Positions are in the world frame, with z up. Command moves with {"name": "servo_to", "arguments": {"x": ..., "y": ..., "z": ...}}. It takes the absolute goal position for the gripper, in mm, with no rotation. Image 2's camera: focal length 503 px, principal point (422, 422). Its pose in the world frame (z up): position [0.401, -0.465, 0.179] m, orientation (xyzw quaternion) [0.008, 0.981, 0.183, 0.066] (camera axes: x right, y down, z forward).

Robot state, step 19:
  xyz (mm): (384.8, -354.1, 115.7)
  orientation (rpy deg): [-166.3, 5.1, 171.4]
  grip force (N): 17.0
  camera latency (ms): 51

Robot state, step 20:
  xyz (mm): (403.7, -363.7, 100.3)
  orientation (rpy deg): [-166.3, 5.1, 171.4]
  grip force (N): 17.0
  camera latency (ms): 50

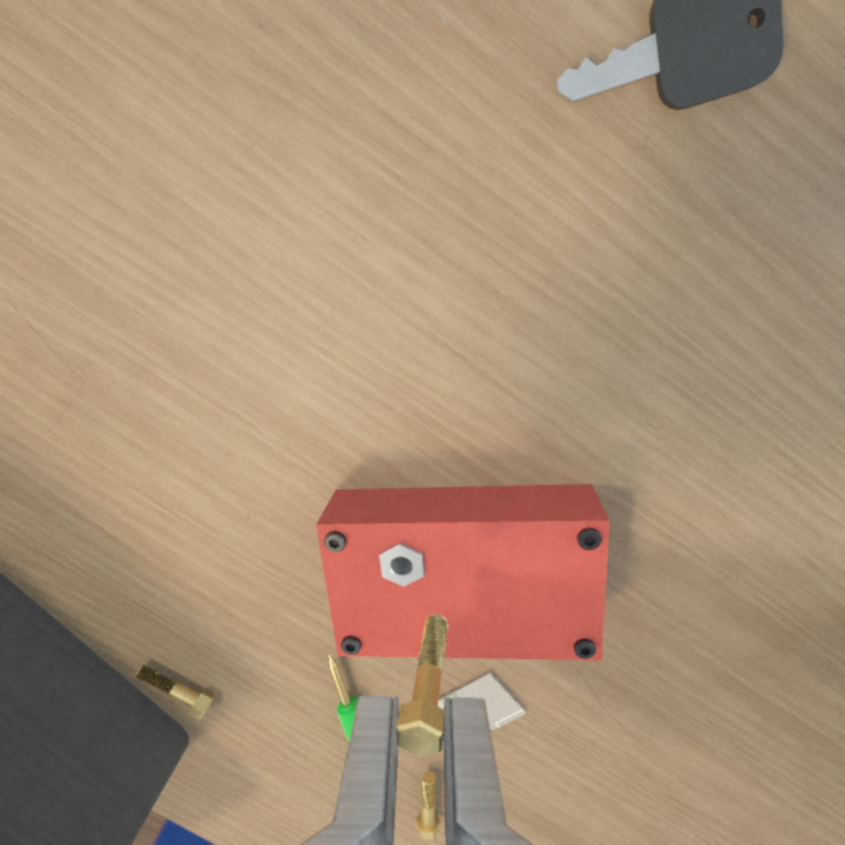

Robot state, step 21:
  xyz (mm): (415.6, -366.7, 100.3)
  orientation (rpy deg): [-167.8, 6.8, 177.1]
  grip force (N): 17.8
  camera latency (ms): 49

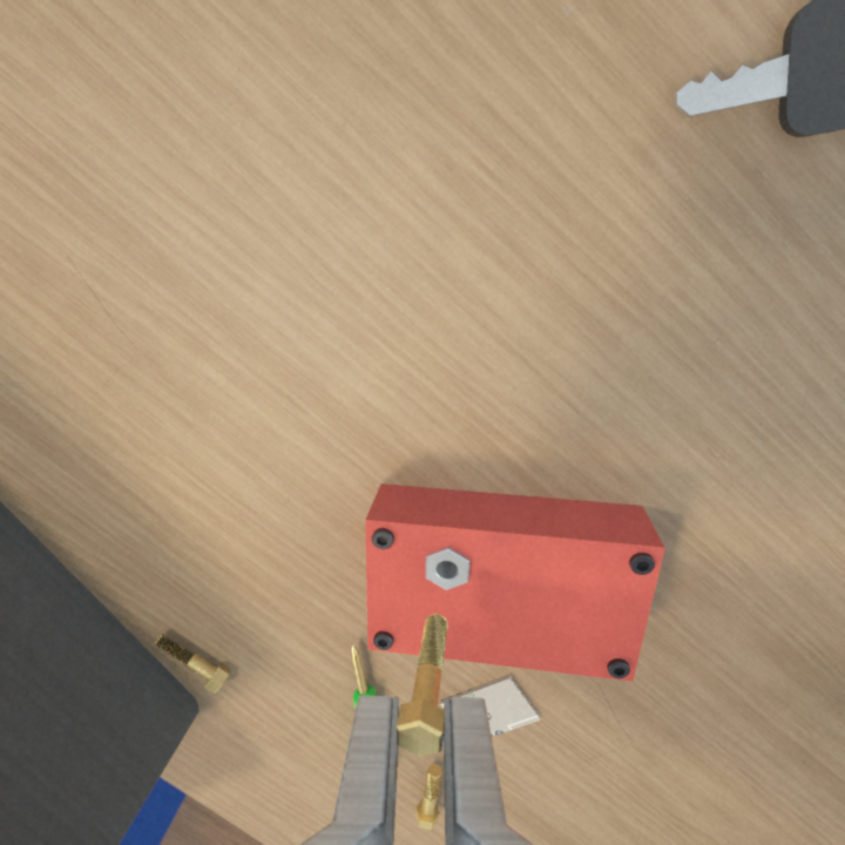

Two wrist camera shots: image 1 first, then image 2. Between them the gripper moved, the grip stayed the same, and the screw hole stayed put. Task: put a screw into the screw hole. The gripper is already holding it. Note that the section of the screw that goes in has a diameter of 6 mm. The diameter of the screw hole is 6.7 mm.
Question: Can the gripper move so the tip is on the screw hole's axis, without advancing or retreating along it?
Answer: {"name": "servo_to", "arguments": {"x": 414.8, "y": -366.3, "z": 100.3}}
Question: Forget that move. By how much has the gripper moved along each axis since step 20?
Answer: (11.9, -3.0, 0.0)
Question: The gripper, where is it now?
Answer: (415.6, -366.7, 100.3)
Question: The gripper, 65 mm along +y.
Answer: {"name": "servo_to", "arguments": {"x": 415.6, "y": -301.7, "z": 100.3}}
